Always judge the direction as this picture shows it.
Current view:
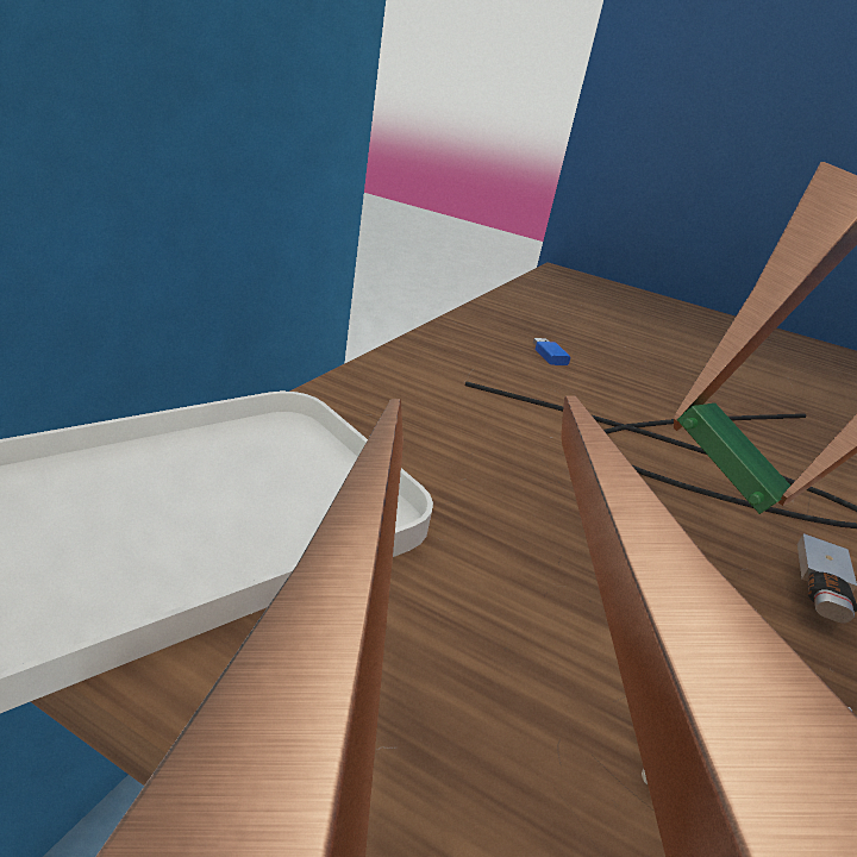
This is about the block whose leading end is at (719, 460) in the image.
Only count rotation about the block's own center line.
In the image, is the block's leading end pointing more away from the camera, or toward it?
Toward
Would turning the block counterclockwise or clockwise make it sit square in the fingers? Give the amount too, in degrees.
Counterclockwise, 14.1°
